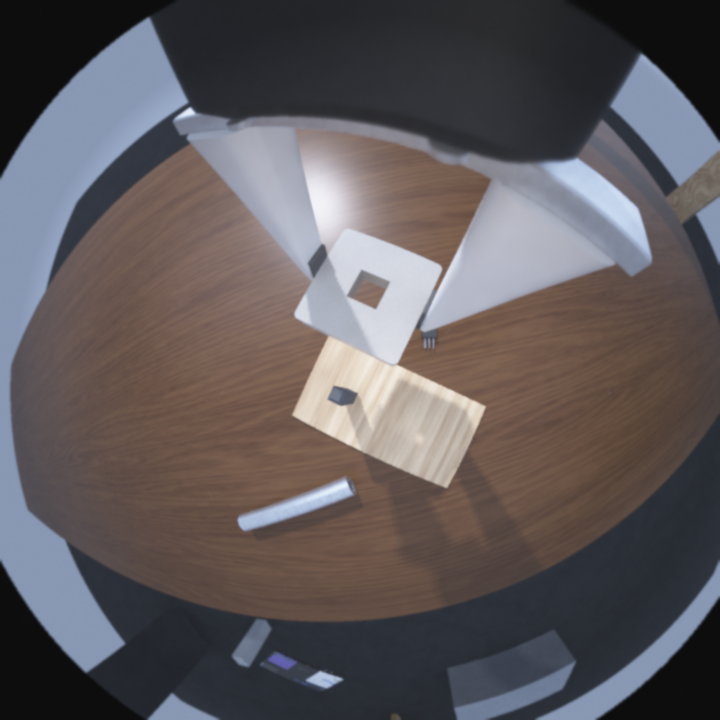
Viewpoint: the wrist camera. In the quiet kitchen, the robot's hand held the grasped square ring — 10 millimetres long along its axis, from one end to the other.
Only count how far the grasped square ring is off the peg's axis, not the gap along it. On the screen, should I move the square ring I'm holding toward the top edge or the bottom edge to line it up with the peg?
bottom
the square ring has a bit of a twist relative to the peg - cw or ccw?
cw
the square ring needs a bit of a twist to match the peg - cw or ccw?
ccw
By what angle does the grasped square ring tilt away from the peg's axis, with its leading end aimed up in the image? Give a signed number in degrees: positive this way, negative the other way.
1
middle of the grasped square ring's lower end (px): (370, 297)
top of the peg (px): (336, 395)
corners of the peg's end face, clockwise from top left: (334, 389), (342, 393), (338, 401), (330, 397)
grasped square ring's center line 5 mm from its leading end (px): (369, 293)
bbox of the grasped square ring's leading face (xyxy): [300, 239, 439, 368]
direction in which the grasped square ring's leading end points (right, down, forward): [0.07, 0.08, 0.99]
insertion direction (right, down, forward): [0.08, 0.10, 0.99]
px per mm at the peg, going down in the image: 2.3
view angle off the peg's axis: 12°
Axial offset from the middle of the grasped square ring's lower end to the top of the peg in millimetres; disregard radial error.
Hard to tell when looking along the axis: about 1 to 13 mm. A side view would settle it.
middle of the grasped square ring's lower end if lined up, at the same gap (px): (331, 395)
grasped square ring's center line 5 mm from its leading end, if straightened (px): (369, 292)
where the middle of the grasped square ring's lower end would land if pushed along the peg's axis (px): (371, 305)
